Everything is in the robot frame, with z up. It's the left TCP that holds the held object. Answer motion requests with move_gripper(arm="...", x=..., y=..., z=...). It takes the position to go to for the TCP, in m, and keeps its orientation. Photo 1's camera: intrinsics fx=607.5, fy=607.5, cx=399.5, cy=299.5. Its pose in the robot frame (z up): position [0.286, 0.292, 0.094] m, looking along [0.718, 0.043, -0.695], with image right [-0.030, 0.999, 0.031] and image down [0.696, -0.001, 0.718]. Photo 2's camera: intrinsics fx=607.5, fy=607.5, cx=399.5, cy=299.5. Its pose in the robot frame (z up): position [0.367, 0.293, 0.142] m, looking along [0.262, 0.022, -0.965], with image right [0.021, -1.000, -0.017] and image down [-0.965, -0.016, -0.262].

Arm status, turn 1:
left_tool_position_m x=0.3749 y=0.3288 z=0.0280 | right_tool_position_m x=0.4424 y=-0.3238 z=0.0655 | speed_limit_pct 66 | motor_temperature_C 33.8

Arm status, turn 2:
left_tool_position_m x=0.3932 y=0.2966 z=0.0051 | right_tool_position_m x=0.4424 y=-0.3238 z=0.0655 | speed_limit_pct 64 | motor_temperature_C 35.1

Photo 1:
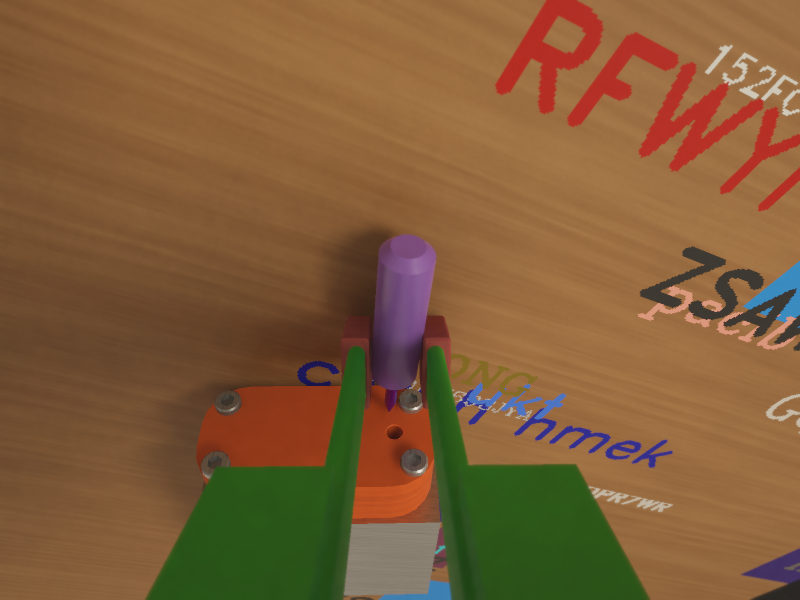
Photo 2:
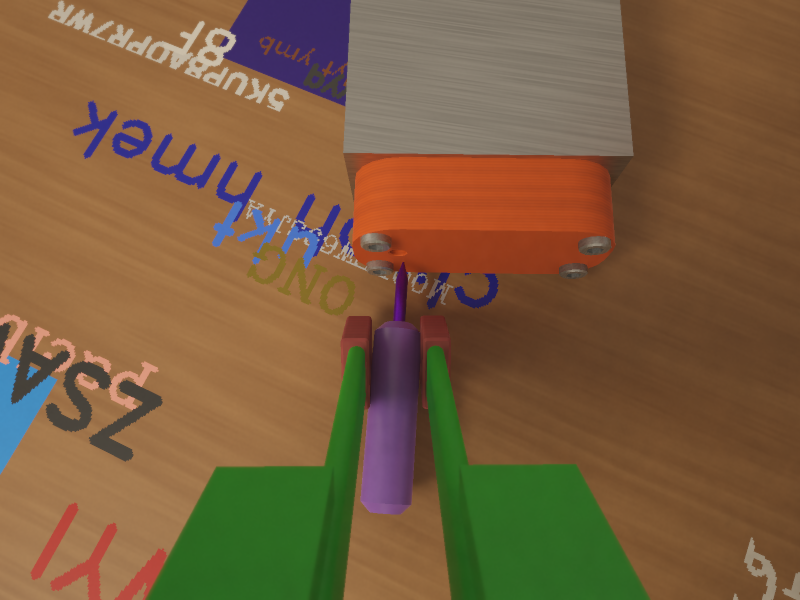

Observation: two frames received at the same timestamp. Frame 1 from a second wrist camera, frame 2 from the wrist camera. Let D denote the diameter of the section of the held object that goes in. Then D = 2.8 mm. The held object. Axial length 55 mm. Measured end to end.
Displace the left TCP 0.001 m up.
move_gripper(arm="left", x=0.3932, y=0.2966, z=0.0061)
